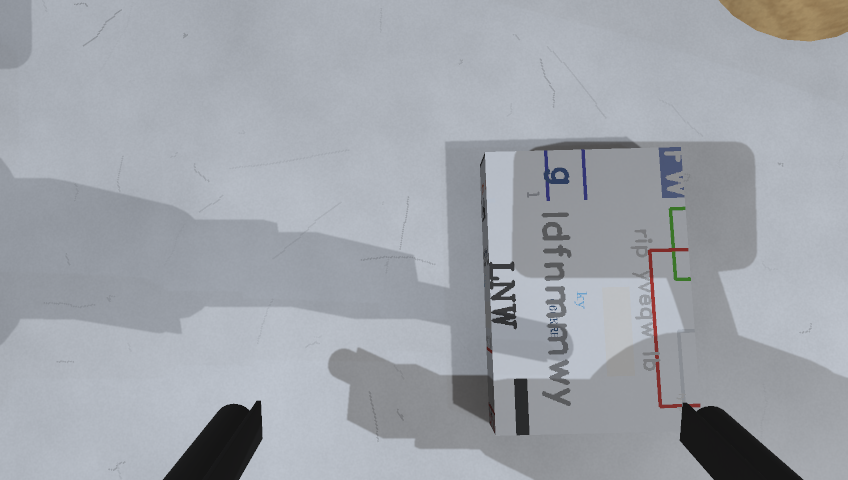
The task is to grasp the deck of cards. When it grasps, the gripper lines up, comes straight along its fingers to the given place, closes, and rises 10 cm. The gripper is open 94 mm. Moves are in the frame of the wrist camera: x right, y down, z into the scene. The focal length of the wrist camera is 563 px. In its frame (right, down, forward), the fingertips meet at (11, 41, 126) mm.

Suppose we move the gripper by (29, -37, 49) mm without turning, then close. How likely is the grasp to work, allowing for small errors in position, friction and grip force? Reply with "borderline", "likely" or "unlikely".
likely

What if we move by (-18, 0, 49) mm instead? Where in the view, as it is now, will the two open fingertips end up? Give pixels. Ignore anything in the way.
(250, 369) and (551, 370)

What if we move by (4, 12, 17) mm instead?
(296, 445) and (664, 447)

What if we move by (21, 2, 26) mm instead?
(368, 395) and (716, 396)

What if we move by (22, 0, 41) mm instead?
(376, 375) and (692, 376)

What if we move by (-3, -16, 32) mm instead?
(284, 326) and (618, 328)

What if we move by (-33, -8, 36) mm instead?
(185, 353) and (510, 354)
